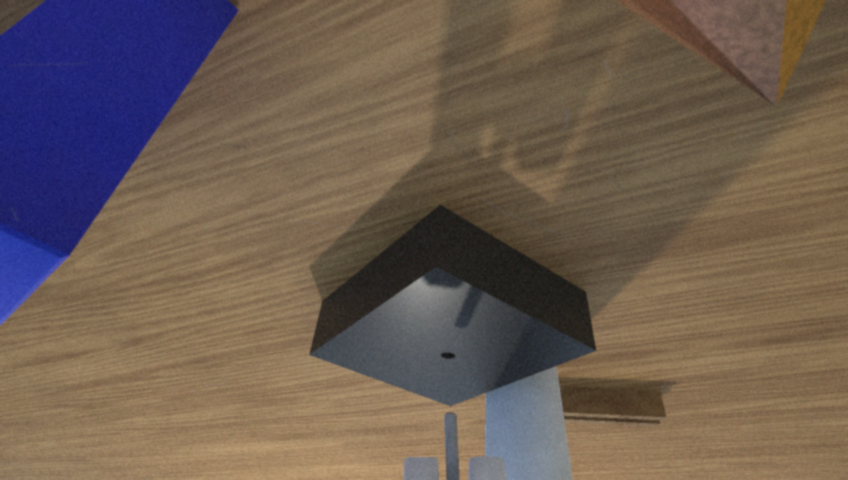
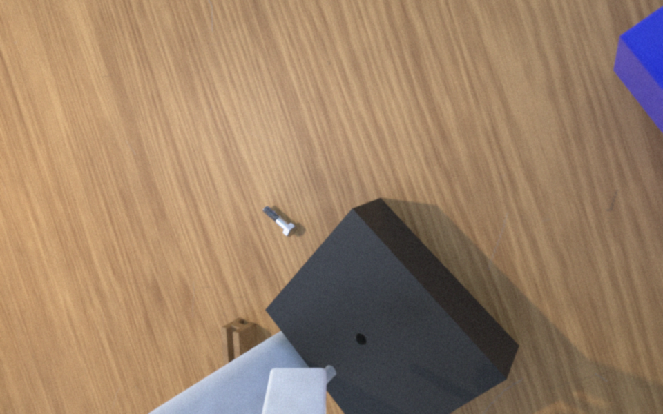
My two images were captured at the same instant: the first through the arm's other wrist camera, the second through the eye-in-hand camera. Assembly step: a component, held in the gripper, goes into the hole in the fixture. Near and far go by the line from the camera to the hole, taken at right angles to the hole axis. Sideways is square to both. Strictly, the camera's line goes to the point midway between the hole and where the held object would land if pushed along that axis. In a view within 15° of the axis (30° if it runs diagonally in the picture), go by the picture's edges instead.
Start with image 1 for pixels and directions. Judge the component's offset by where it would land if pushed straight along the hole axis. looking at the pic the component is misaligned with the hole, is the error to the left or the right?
to the right

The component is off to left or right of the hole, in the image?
Right

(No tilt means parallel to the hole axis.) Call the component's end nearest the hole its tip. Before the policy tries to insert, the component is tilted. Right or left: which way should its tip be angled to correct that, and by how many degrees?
Right, 4 degrees

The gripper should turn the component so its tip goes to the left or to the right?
So the tip goes to the right.
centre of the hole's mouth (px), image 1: (448, 355)
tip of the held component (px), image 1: (450, 413)
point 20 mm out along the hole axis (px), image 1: (445, 409)
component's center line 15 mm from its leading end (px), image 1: (452, 460)
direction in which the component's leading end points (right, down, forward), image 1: [-0.01, -0.79, 0.61]
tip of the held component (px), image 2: (331, 370)
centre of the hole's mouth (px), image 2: (360, 339)
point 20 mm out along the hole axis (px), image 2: (334, 364)
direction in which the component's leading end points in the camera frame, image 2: [0.57, -0.25, 0.78]
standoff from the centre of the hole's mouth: 21.5 mm
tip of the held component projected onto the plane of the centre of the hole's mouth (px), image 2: (360, 343)
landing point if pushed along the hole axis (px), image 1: (452, 356)
